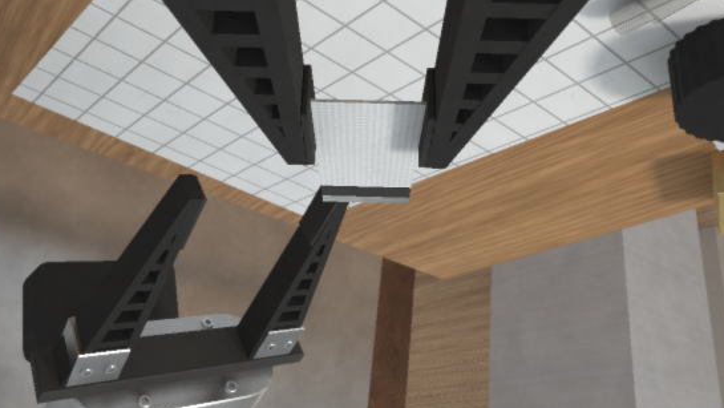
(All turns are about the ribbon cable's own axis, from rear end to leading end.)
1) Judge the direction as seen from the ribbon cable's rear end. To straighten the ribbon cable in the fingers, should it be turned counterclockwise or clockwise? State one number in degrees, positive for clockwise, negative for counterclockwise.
0
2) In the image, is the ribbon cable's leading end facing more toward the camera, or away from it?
Away
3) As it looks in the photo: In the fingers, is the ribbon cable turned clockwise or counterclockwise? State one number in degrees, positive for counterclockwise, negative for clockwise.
0
